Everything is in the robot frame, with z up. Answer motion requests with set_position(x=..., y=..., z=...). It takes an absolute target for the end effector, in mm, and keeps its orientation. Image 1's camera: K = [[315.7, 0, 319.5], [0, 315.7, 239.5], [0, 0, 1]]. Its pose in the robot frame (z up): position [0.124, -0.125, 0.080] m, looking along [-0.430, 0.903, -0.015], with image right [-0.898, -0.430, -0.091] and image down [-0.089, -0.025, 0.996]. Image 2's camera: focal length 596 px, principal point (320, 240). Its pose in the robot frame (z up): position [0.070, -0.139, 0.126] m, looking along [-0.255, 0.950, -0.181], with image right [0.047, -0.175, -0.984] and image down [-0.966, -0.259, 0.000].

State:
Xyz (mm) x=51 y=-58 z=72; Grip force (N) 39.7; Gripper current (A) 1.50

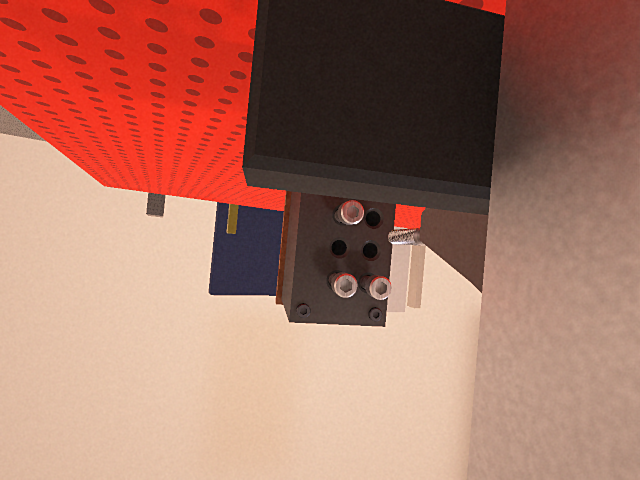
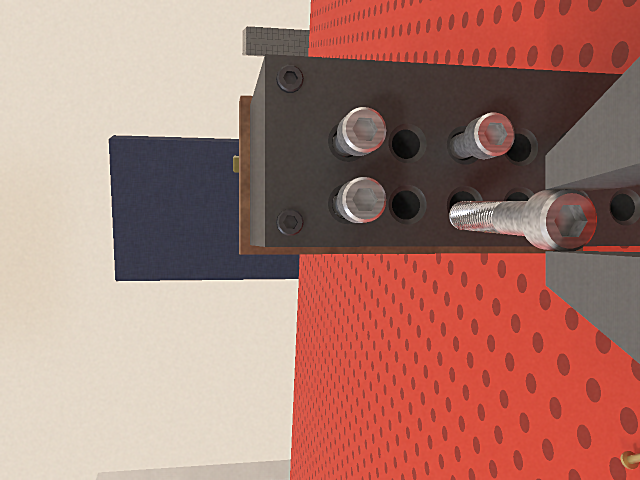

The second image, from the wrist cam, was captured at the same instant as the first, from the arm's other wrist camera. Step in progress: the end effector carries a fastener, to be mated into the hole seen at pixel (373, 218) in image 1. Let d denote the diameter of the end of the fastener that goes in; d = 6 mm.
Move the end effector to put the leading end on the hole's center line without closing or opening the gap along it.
set_position(x=54, y=-57, z=64)
